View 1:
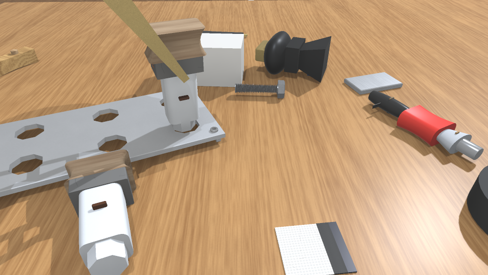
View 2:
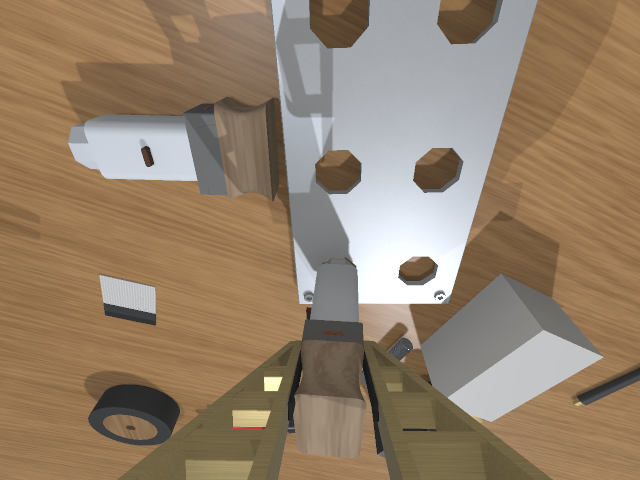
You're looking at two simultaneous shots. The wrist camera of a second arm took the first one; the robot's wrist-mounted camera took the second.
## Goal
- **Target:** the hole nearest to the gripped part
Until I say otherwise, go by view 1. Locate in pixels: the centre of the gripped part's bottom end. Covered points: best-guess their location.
[183, 125]

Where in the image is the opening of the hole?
[185, 125]

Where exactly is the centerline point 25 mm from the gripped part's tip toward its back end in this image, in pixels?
[179, 92]

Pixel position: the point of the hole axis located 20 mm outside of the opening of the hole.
[182, 98]

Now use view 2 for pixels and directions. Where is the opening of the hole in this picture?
[337, 272]

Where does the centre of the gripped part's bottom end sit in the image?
[337, 270]

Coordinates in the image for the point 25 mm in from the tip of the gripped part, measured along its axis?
[335, 312]

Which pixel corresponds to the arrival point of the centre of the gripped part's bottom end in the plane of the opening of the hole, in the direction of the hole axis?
[337, 269]

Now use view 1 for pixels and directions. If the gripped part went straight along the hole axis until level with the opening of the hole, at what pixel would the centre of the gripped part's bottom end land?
[183, 126]

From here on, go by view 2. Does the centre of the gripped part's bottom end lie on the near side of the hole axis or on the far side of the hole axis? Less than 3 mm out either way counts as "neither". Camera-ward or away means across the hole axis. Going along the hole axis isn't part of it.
neither

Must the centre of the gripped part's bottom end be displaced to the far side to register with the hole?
Yes

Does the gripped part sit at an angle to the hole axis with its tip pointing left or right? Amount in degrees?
4 deg right

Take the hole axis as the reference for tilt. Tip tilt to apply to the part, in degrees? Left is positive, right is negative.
+4°
